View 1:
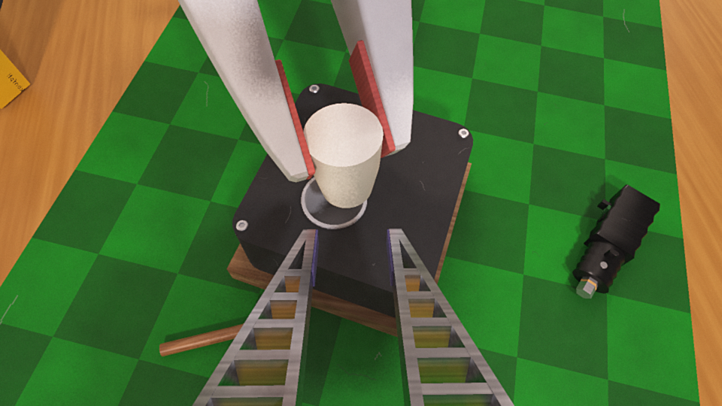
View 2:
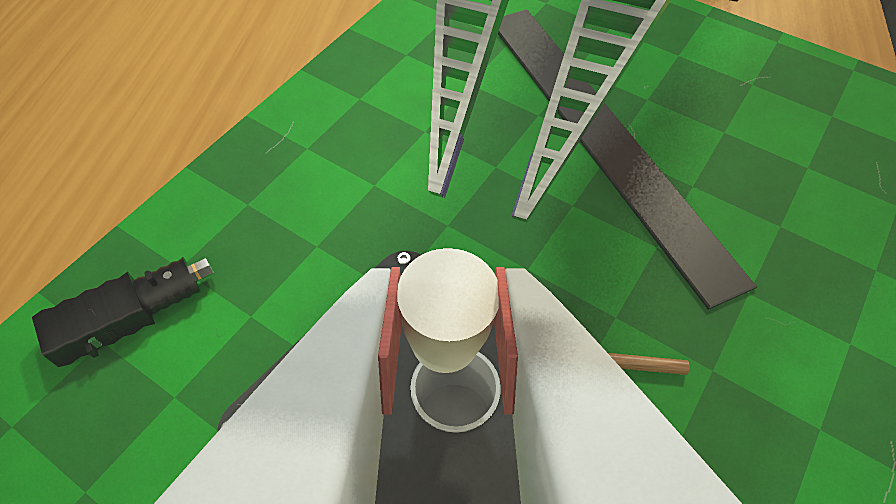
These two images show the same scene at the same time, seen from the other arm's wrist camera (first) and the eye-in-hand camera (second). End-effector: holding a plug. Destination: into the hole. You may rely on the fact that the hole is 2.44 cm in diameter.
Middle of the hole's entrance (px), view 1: x=334, y=198
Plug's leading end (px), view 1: x=346, y=185
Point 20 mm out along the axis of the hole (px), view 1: x=333, y=172
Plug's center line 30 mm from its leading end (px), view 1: x=343, y=134
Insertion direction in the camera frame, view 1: [-0.04, 0.45, 0.89]
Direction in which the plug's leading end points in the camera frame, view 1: [0.01, 0.48, 0.88]
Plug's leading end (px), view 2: x=445, y=340
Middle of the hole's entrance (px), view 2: x=455, y=386
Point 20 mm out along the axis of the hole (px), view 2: x=456, y=359
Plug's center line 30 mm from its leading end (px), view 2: x=448, y=293
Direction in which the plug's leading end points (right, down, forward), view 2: [-0.03, 0.51, 0.86]
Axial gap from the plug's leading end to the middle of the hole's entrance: 18.4 mm
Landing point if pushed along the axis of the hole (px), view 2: x=445, y=366
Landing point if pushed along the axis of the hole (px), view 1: x=346, y=209

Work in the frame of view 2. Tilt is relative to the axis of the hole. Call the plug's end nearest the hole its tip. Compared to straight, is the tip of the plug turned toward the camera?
No

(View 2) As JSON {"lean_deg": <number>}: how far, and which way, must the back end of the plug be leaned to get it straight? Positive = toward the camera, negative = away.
{"lean_deg": -3}

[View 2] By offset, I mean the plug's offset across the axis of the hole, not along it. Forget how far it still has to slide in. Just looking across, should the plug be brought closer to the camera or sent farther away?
closer

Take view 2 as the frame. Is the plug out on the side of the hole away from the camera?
Yes

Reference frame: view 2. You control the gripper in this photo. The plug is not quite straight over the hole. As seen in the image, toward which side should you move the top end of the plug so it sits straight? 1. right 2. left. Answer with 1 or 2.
2

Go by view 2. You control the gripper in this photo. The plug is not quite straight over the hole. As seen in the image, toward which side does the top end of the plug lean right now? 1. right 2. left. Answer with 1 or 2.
1

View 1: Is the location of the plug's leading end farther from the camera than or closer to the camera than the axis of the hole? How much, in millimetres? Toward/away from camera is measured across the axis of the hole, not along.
Closer, 5.1 mm

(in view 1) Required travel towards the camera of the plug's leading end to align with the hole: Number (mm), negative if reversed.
-5.1

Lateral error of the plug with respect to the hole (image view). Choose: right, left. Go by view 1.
Right

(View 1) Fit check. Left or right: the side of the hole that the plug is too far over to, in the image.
Right
